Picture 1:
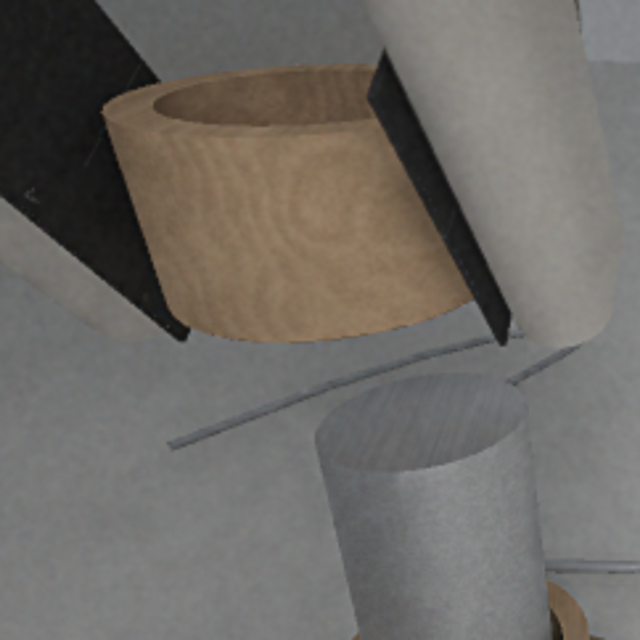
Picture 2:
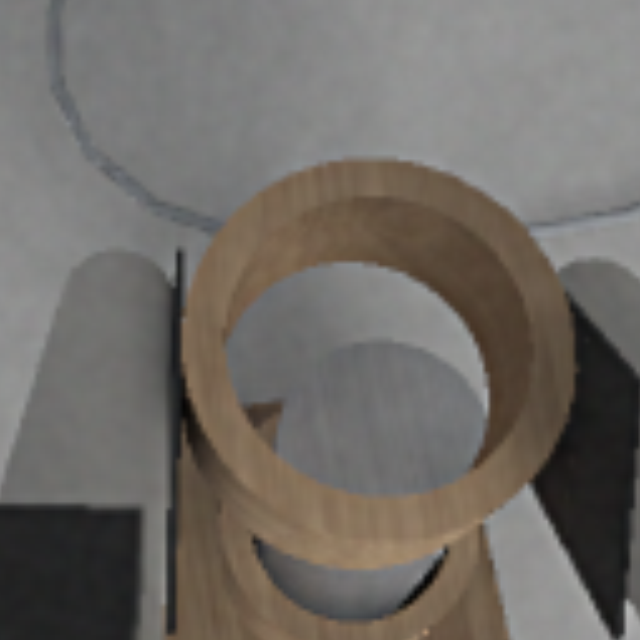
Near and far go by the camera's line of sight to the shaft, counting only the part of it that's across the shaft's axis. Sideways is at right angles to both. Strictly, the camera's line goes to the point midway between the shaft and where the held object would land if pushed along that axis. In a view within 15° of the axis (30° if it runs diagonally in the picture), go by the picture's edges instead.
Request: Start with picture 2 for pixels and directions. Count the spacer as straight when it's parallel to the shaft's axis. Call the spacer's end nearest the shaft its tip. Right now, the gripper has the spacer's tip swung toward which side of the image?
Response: Left
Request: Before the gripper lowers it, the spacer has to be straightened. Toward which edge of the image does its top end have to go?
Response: Left
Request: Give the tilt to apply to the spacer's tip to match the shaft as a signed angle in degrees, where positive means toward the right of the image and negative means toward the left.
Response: +2°
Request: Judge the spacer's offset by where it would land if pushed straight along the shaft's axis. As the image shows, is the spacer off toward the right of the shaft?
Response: No
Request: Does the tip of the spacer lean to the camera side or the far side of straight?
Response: It leans to the far side, by 3°.
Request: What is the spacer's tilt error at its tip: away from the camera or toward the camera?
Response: The tip is off by 3° away from the camera.
